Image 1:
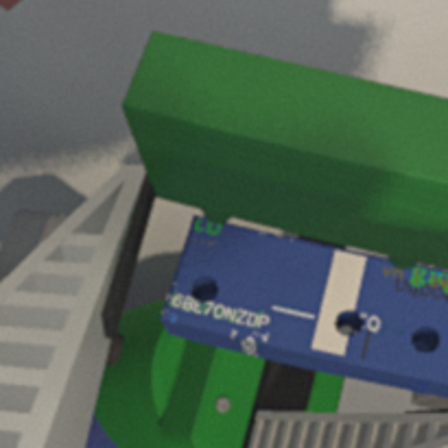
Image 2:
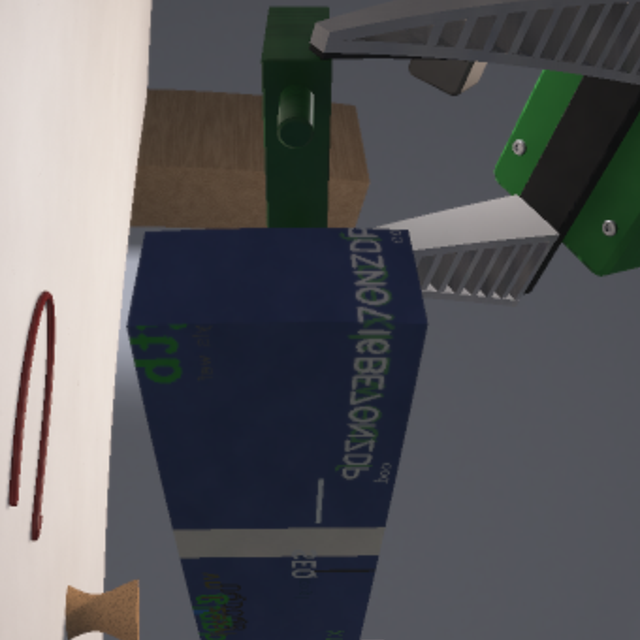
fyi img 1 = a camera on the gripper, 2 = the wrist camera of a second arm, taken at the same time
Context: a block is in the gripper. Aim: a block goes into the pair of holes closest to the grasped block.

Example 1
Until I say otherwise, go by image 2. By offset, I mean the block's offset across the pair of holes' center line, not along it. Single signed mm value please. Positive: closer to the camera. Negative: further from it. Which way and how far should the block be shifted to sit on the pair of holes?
7.8
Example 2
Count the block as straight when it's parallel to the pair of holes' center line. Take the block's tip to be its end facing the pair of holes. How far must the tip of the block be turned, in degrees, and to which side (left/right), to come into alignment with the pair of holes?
2 degrees, right
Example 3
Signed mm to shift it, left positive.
-1.5 mm
